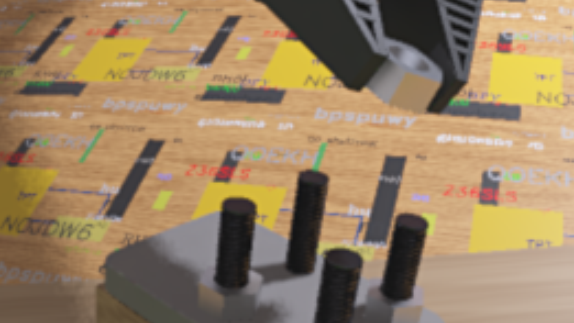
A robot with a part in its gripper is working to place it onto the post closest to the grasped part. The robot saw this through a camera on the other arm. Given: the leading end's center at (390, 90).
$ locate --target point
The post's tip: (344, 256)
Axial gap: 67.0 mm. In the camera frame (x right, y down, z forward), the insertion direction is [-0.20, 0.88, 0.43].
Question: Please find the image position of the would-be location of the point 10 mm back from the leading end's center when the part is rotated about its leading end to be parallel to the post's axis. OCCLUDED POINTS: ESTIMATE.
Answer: (396, 63)

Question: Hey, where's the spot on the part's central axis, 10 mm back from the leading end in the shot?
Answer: (404, 67)

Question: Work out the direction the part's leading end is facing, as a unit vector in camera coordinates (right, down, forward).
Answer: [-0.48, 0.74, 0.46]

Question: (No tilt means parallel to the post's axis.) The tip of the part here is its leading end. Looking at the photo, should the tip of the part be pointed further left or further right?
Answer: It should be pointed further right.

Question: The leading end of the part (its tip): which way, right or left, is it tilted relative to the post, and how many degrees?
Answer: Left, 17°

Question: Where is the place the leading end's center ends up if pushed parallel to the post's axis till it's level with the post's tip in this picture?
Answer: (358, 256)

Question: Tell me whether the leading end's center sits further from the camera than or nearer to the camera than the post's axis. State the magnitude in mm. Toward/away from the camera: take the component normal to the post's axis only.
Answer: 2.5 mm further

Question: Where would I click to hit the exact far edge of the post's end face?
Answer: (346, 247)

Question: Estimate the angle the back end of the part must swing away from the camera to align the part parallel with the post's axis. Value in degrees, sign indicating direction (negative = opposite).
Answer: 5

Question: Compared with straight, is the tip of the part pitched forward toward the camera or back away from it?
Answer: The tip is pitched back away from the camera.
